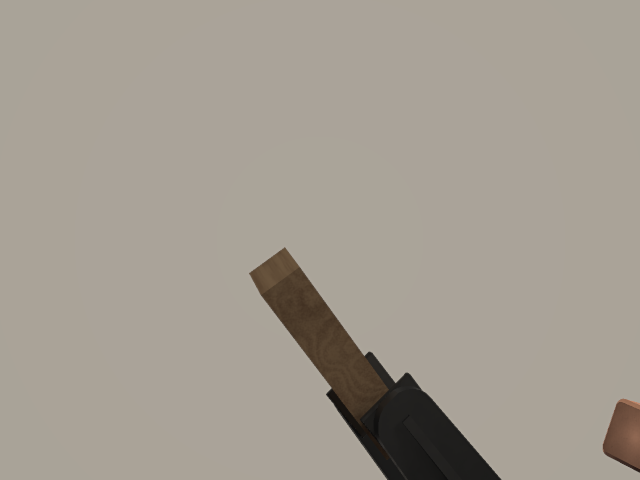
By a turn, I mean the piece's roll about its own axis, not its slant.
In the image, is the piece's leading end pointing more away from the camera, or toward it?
Toward

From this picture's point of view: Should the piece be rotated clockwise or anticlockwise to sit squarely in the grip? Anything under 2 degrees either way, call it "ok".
Anticlockwise
